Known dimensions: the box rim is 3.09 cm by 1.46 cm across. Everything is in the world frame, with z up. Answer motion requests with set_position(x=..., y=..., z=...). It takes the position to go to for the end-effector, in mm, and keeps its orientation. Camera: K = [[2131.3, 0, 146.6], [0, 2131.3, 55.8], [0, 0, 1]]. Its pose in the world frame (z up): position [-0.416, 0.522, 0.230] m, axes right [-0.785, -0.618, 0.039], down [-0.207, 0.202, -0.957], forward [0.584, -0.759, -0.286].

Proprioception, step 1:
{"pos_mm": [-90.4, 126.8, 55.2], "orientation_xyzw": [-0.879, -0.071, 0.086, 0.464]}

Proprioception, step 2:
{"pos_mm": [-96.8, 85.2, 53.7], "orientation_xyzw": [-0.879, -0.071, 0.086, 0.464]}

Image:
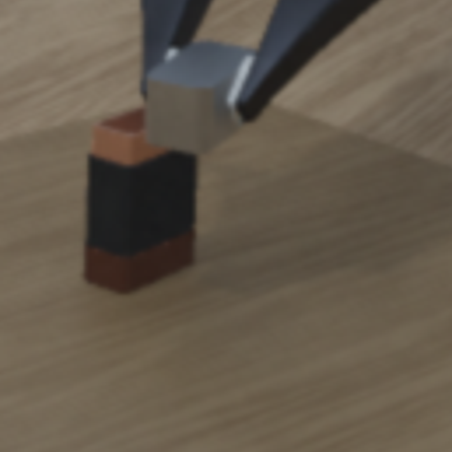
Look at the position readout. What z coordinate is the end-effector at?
53.7
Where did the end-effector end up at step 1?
[-90.4, 126.8, 55.2]
